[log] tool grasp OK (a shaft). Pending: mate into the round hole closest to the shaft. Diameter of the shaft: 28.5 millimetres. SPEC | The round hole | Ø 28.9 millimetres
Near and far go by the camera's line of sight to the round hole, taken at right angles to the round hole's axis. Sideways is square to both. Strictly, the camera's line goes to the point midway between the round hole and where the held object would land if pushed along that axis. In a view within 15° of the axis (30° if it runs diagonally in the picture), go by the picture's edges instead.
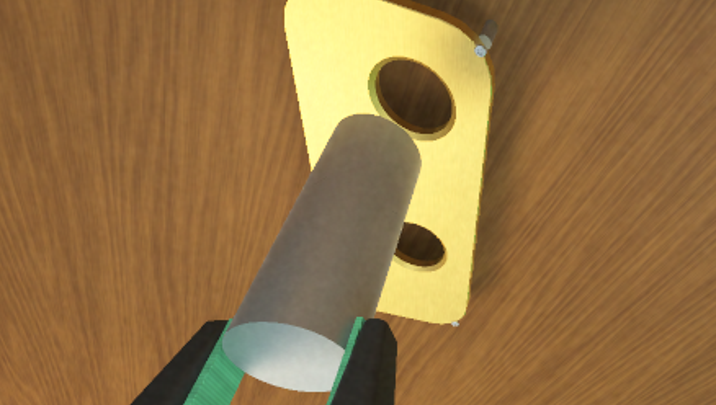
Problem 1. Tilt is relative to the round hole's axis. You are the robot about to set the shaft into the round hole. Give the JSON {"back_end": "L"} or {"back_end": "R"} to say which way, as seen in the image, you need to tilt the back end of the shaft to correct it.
{"back_end": "L"}
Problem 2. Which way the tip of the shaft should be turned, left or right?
It should be turned to the right.
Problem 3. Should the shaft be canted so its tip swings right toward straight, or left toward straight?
Right
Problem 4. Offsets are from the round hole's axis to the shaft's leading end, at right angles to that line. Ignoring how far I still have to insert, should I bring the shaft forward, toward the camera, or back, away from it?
I should bring it forward.
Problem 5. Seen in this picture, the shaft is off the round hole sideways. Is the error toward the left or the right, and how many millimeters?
Toward the left, 1 mm
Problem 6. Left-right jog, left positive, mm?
-1 mm
